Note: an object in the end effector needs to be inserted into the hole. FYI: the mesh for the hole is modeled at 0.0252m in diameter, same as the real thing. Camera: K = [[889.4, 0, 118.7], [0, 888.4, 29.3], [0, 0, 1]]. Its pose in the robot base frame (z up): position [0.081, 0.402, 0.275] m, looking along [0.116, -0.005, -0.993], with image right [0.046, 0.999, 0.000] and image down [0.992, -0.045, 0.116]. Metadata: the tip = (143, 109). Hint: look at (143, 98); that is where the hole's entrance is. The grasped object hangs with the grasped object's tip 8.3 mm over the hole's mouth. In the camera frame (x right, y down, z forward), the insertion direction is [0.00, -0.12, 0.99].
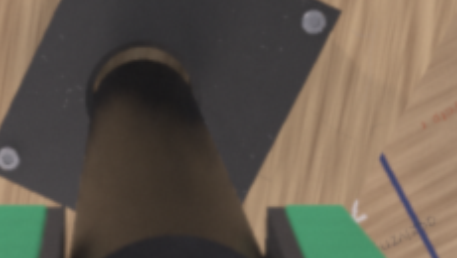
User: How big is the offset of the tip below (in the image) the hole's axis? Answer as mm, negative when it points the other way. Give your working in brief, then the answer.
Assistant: Tip at (143, 109), hole at (143, 98)
Gap along the axis ≈ 8.3 mm
Pushed straight in, it lands at (142, 103)
Its miss has a component of 4.6 px down in the image
Scale that way ≈ 3.93 px/mm
Offset = 4.6 / 3.93 = 1.2 mm
Final answer: 1.2
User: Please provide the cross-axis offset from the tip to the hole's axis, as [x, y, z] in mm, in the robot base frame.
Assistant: [-1.2, 0.3, 0.0]
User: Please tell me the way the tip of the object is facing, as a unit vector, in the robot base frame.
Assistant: [0.00, 0.00, -1.00]
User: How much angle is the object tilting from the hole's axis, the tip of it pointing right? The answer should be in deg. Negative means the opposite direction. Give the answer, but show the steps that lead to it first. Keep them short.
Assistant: Tip at (143, 109)
50 mm back along its center line: (150, 165)
If it were straight, that would be at (150, 165)
The difference has a component of 0.0 px right
At about 5.41 px/mm, that's 0.0 / 5.41 = 0.0 mm
Its tail end leans asin(0.0 / 50) = 0° that way
Final answer: 0
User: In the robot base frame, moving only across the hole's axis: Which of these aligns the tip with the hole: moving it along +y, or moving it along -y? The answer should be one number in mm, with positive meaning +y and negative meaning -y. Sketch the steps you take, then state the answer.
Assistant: Move right ≈ 0.2 mm, along [0.05, 1.00, 0.00]
Move down in the image ≈ -1.2 mm, along [1.00, -0.05, 0.00]
y: 0.2 × 1.0 + -1.2 × -0.05 = 0.3 mm
Final answer: 0.3
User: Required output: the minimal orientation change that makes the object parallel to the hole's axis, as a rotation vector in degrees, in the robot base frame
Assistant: [0, 0, 0]
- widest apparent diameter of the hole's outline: 100 px
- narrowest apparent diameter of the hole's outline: 98 px
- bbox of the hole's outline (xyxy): [93, 48, 193, 147]
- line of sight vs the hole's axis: 11°
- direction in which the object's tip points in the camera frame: [0.00, -0.12, 0.99]
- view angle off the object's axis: 12°
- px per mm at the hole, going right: 4.0
